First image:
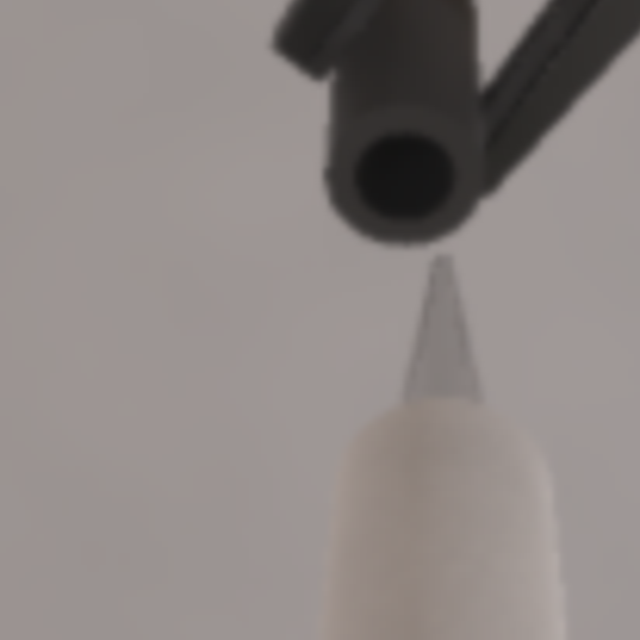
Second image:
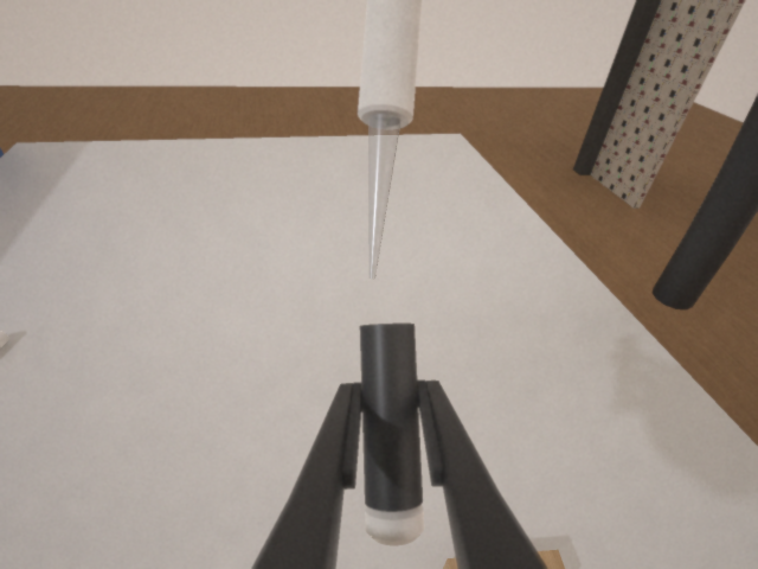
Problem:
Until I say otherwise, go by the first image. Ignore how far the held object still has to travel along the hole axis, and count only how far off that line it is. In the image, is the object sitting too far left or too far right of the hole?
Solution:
Right
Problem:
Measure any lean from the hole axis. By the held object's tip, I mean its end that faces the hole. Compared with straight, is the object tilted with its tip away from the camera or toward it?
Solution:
It's tilted with its tip away from the camera.
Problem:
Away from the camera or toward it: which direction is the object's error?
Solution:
Away from the camera.
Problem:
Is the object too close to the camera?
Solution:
No.
